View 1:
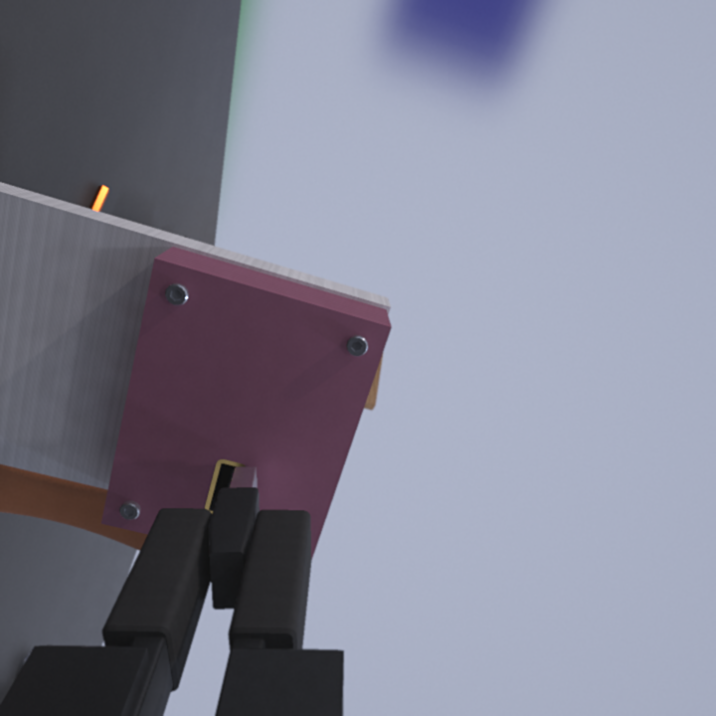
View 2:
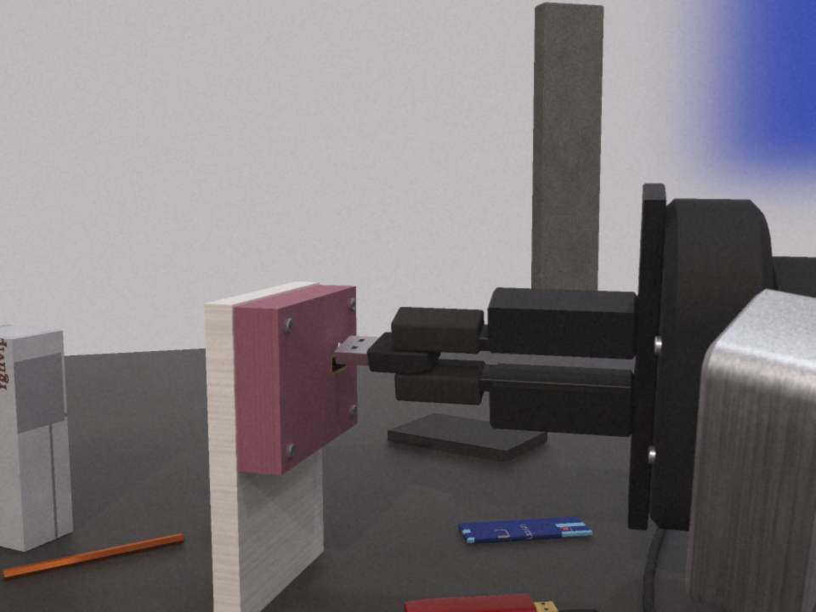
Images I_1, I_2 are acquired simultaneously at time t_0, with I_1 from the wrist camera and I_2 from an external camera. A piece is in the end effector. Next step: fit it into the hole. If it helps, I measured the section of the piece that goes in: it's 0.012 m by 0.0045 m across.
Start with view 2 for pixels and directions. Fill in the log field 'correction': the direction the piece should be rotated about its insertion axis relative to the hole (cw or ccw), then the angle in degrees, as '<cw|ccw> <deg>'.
cw 16
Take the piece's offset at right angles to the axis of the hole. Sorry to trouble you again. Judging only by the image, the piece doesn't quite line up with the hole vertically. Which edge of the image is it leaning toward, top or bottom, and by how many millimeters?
Top, 4.0 mm
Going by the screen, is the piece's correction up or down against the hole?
The correction is down on the screen.
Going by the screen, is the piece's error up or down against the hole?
The error is up on the screen.
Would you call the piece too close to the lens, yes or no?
Yes
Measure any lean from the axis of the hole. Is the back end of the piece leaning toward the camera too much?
Yes
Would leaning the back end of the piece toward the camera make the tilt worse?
Yes
